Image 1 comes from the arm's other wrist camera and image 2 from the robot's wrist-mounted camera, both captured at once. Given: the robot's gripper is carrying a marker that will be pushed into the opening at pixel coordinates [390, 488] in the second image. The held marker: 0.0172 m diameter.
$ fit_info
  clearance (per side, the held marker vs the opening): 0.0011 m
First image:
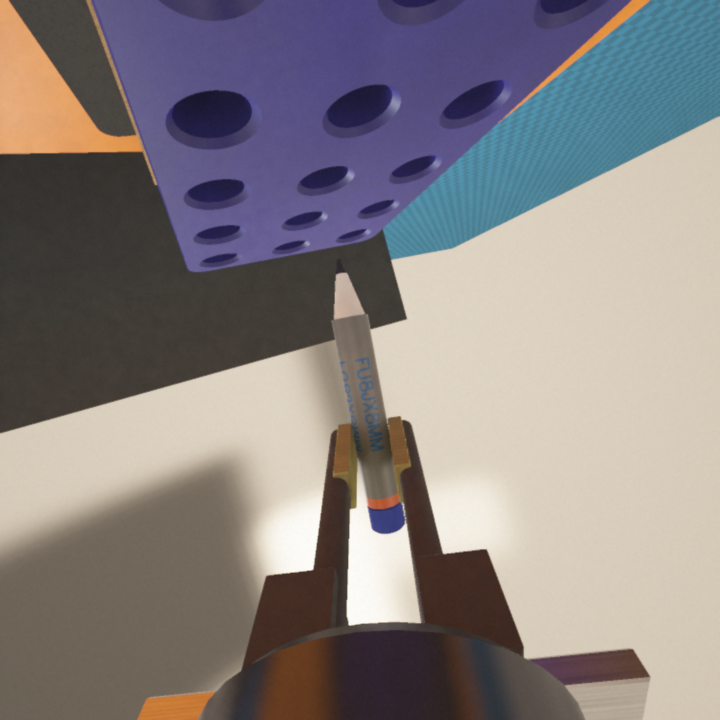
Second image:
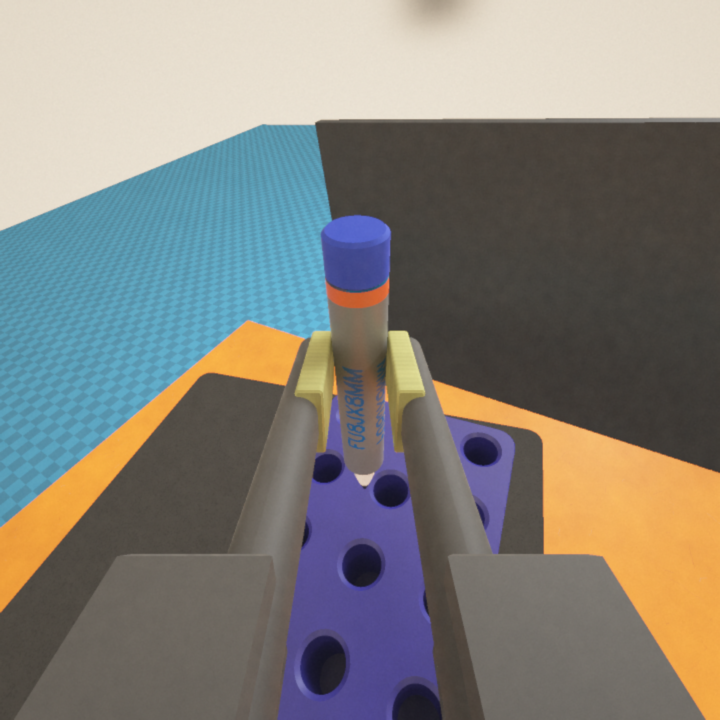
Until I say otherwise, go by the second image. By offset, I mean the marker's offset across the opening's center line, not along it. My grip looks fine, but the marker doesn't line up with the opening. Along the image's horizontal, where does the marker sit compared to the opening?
To the left of it.
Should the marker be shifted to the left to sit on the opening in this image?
No
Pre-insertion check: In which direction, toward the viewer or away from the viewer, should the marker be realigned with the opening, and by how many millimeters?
Away from the viewer, 10.1 mm
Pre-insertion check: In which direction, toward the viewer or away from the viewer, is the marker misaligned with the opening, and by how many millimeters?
Toward the viewer, 10.1 mm
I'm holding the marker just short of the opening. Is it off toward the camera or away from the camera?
It's off toward the camera.
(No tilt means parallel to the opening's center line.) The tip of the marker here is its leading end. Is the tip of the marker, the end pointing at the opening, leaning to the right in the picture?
No
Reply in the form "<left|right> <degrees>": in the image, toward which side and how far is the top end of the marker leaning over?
right 5
